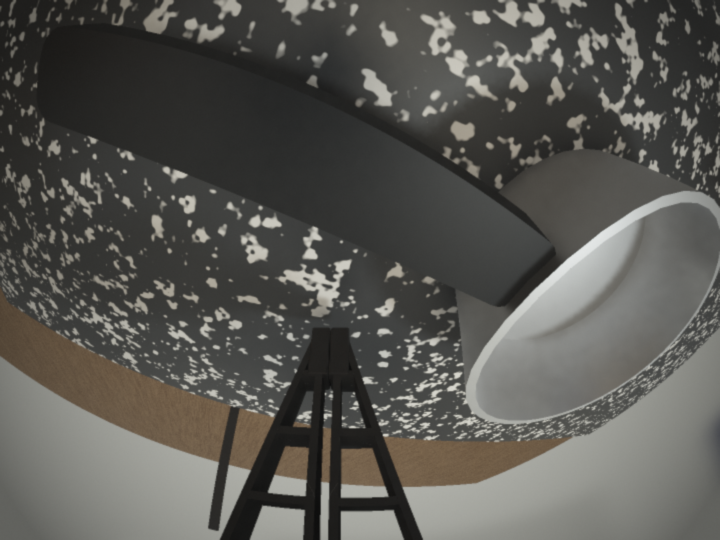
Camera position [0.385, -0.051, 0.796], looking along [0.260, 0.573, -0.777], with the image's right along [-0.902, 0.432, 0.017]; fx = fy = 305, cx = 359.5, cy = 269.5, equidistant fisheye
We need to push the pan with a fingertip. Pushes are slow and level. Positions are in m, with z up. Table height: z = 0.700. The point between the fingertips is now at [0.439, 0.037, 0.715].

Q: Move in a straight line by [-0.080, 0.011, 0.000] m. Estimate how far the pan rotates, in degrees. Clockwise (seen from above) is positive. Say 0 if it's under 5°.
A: 0

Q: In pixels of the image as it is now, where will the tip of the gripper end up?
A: [518, 291]

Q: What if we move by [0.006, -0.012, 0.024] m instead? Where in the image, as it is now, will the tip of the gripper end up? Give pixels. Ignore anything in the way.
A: [297, 373]

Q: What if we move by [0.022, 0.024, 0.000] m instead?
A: [318, 374]

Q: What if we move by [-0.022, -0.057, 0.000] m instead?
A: [304, 206]
